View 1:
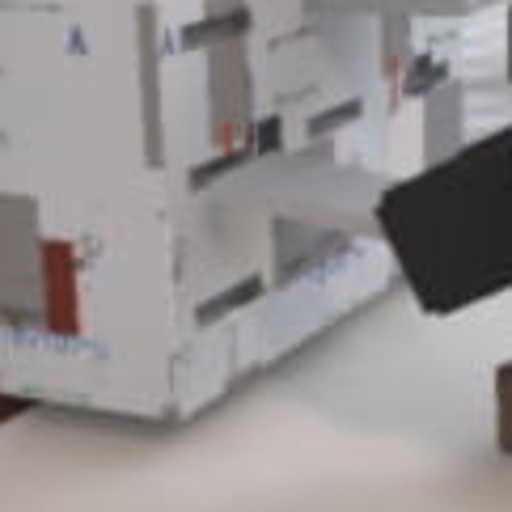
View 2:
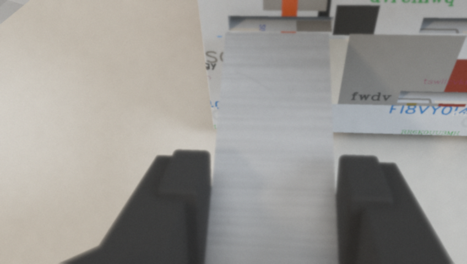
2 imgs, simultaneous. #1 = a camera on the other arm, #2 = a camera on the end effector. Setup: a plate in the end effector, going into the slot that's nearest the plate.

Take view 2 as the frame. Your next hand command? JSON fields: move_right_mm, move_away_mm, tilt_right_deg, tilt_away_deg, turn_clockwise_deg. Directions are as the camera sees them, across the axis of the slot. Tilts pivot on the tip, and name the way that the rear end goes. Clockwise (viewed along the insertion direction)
{"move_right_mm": 0.7, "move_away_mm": -0.5, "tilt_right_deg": 0, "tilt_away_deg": -8, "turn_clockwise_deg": 0}
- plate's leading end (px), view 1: (241, 173)
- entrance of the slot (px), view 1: (223, 167)
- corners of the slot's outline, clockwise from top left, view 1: (187, 170), (256, 140), (257, 165), (188, 196)
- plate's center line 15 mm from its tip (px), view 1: (321, 192)
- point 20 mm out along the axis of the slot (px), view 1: (329, 176)
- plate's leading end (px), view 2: (276, 37)
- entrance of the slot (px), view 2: (280, 23)
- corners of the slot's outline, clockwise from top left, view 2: (227, 15), (333, 16), (331, 32), (229, 30)
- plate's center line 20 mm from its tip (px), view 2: (274, 113)
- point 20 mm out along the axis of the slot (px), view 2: (278, 89)
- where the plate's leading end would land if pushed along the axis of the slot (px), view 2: (277, 25)
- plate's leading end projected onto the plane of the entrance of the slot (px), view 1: (221, 171)
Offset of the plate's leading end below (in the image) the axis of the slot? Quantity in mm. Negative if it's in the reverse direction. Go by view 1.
+0.7
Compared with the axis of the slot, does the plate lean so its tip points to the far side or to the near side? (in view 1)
near side
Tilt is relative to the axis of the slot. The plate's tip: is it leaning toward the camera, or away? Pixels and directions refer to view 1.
toward
